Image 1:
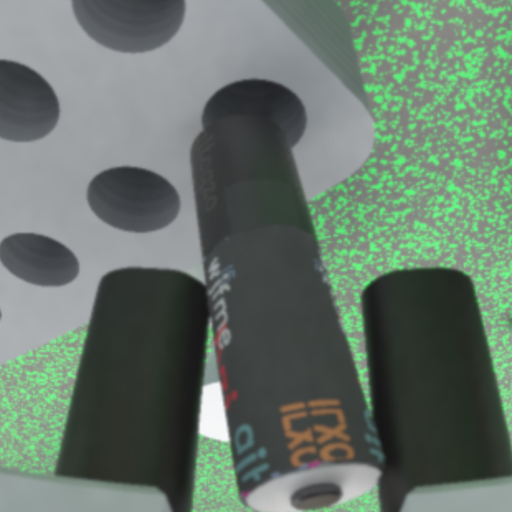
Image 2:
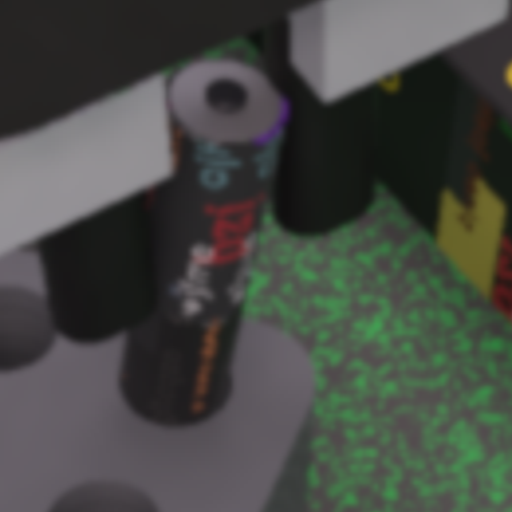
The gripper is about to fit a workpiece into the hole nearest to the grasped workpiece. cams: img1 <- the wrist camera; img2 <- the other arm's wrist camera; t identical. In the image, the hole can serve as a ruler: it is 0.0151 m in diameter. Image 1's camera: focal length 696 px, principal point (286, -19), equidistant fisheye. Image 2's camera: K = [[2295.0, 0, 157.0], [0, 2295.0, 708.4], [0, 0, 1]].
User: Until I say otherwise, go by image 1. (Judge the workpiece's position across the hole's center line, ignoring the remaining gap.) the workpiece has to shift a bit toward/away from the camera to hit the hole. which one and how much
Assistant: toward, 2.8 mm
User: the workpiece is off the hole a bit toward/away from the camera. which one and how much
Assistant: away, 2.8 mm
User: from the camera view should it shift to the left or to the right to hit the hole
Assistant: to the right
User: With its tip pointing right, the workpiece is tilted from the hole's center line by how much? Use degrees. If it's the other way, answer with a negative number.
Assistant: -8
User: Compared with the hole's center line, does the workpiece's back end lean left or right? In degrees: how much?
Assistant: 8° right
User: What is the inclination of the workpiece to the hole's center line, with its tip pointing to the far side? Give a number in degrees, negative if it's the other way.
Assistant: -1
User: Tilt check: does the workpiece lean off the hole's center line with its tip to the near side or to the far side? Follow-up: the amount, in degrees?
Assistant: 1° to the near side
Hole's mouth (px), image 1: (254, 121)
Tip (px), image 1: (239, 151)
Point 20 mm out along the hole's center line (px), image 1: (257, 223)
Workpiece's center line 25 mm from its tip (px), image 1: (269, 293)
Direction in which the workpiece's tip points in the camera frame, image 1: [-0.18, -0.47, 0.86]
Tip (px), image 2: (171, 386)
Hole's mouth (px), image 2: (176, 381)
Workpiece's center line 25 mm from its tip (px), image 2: (196, 254)
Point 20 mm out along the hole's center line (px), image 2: (175, 282)
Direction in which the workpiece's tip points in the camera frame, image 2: [-0.12, 0.53, 0.84]
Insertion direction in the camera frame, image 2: [0.01, 0.50, 0.87]
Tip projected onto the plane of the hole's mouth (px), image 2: (172, 402)
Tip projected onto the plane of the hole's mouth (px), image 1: (239, 136)
